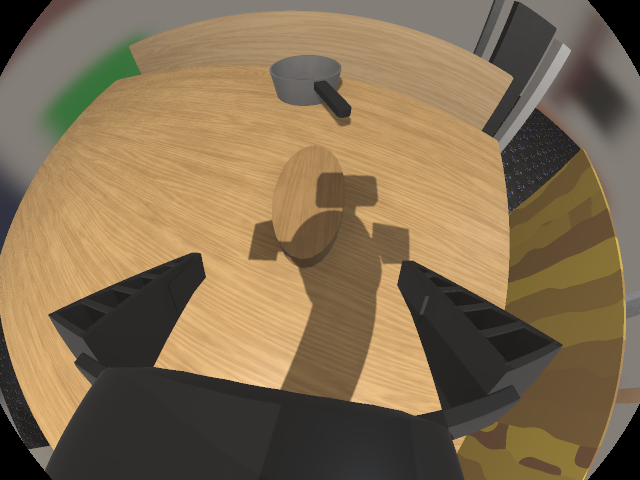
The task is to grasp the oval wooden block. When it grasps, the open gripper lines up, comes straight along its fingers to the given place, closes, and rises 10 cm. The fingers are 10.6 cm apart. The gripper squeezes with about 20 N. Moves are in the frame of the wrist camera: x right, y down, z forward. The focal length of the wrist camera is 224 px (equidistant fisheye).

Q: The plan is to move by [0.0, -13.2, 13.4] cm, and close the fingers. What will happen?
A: The fingers miss it, and close on air.

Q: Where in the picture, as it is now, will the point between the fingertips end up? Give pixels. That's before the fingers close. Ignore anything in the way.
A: [310, 141]
